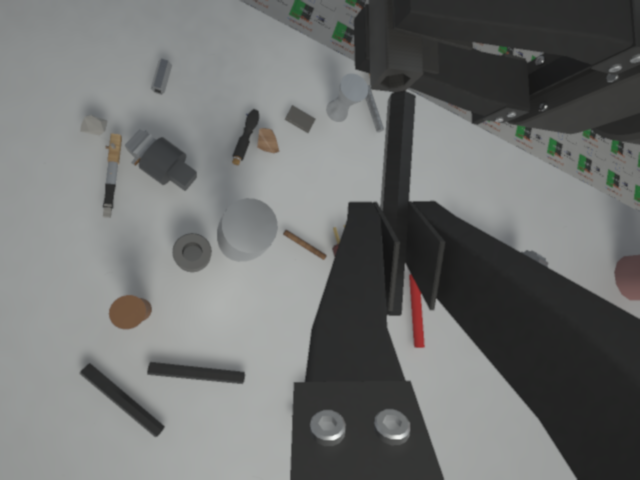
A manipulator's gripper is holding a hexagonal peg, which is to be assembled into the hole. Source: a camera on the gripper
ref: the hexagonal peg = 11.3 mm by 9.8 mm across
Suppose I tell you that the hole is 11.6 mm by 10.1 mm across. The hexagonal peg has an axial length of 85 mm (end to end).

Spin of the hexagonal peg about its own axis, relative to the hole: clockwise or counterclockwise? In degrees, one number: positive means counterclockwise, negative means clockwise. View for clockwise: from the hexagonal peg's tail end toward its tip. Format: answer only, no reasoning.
13
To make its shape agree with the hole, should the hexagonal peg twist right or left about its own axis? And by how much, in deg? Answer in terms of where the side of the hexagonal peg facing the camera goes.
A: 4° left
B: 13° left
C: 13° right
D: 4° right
C
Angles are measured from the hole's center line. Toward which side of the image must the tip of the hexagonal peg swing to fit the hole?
Left
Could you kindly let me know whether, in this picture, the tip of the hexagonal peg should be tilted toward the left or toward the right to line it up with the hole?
The tip should be tilted toward the left.
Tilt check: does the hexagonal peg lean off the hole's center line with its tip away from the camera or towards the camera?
away
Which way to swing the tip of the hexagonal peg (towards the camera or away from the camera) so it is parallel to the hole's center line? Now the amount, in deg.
towards, 3°
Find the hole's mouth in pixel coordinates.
(395, 81)
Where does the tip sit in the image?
(401, 96)
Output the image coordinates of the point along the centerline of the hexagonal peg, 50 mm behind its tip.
(393, 221)
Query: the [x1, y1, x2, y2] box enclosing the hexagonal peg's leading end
[389, 90, 413, 102]
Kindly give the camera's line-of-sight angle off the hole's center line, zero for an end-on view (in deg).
63°
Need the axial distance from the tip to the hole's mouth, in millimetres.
6 mm
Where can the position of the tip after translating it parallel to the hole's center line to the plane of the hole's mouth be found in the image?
(401, 81)
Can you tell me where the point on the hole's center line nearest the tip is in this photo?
(396, 96)
